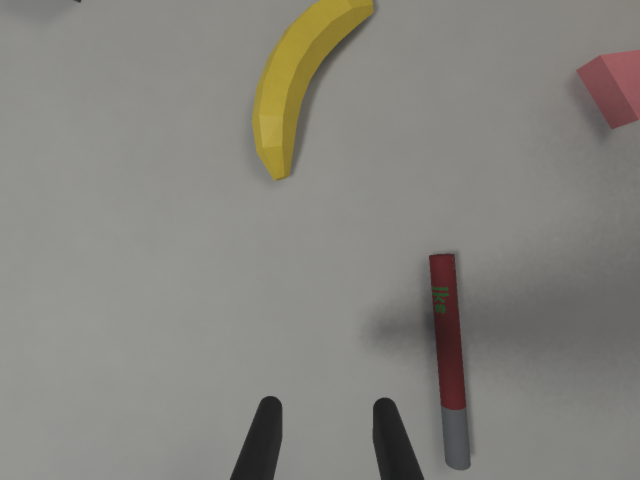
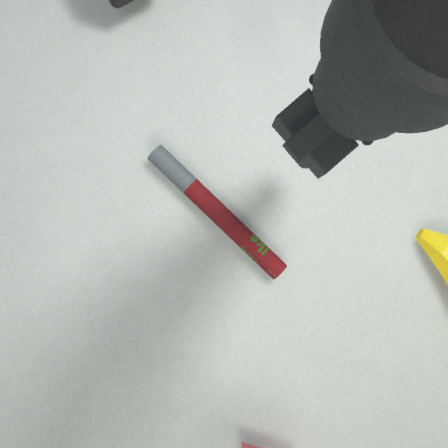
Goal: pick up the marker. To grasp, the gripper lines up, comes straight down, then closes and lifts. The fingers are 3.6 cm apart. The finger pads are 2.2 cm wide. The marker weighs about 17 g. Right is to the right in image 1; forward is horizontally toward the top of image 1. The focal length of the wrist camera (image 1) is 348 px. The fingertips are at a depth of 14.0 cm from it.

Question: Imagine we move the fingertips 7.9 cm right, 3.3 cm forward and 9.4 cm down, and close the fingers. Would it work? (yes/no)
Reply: yes

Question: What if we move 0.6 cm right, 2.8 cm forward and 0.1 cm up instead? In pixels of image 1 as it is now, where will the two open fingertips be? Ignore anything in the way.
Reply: (297, 352) and (388, 353)

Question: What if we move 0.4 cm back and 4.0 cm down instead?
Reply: (293, 386) and (363, 387)

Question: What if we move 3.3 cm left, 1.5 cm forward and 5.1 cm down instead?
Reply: (234, 342) and (299, 343)

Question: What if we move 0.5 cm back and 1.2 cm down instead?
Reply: (286, 417) and (368, 418)

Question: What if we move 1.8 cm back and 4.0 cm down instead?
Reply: (292, 411) and (362, 412)

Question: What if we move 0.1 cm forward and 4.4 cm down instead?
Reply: (292, 372) and (360, 373)
